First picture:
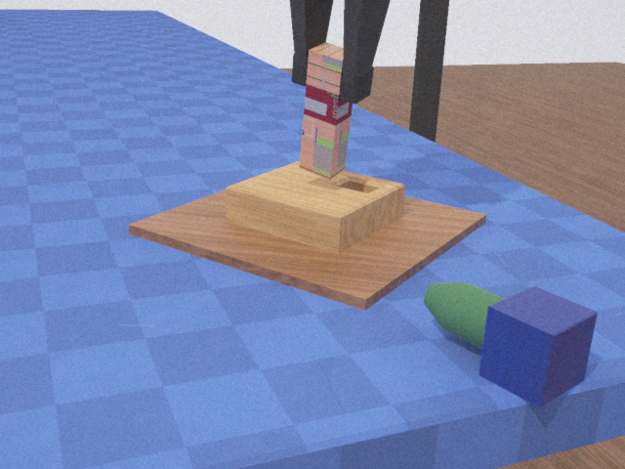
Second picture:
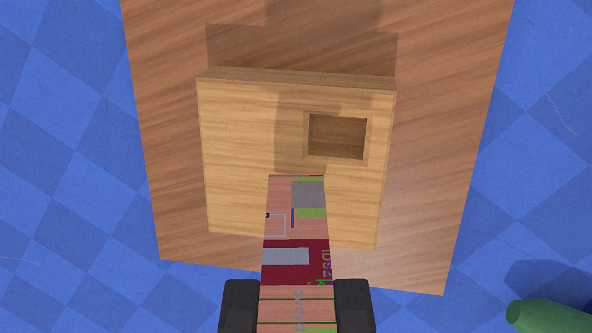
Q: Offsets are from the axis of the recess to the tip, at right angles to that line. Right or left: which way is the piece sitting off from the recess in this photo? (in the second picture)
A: left

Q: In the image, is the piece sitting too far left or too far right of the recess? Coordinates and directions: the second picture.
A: Left

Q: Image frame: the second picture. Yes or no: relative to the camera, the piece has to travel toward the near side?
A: Yes

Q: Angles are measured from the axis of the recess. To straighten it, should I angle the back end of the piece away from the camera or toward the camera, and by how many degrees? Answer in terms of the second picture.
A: Toward the camera, 8.0 degrees

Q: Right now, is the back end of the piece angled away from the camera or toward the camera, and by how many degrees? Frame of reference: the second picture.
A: Away from the camera, 8.0 degrees

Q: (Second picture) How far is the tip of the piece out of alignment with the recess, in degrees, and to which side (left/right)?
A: 11.2 degrees, left
